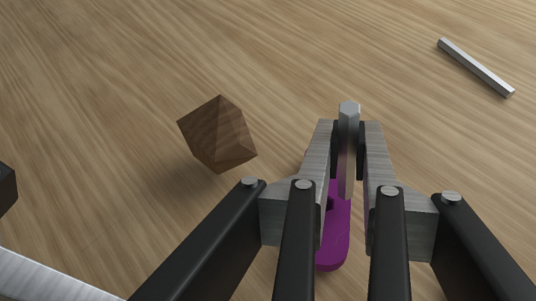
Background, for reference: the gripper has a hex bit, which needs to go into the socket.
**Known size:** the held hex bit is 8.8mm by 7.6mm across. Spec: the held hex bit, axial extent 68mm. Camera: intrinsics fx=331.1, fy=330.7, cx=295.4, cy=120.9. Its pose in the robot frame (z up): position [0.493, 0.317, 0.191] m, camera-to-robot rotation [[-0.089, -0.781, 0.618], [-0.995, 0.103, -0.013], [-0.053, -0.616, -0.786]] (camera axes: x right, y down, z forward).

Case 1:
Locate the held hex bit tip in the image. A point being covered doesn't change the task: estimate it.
(345, 193)
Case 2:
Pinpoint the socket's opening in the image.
(324, 203)
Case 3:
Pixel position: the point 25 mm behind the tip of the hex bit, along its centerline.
(346, 168)
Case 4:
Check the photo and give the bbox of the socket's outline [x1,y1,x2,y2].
[316, 196, 332, 211]
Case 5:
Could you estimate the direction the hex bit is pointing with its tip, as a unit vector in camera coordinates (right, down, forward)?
[0.10, 0.62, 0.78]
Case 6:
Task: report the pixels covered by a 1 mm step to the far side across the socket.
1.8
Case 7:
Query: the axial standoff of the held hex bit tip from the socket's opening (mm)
8.0
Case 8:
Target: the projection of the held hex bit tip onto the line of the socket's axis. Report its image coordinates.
(325, 197)
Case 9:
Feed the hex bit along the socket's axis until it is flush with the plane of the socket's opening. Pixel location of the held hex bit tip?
(344, 200)
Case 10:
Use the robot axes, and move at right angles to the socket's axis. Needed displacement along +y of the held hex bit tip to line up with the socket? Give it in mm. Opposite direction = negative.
+10.7
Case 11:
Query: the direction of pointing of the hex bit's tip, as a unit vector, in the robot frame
[-0.01, -0.04, -1.00]
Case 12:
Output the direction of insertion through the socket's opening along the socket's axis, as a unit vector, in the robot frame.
[0.00, 0.00, -1.00]
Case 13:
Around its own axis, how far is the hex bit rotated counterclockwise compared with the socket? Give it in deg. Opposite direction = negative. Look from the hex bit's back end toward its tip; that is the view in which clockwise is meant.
0
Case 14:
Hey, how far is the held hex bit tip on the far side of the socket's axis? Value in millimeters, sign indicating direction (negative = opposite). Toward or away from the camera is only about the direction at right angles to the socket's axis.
+3.4
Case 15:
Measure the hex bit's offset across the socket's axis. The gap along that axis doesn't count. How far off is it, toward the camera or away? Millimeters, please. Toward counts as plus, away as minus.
-3.4 mm
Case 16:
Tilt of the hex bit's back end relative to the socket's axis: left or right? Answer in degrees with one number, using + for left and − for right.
+2
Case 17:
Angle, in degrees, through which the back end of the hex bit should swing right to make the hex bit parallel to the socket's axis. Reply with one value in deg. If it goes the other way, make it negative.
+2
